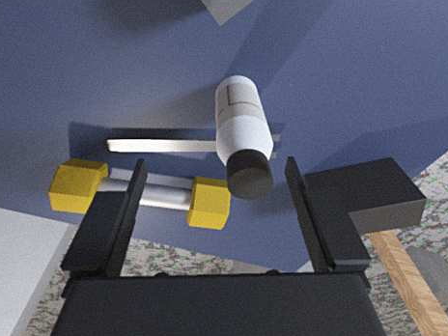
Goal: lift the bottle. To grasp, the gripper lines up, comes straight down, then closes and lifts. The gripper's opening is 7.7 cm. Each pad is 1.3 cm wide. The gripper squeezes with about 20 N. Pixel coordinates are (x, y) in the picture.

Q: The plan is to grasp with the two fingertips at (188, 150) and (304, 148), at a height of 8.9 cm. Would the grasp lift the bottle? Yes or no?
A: Yes
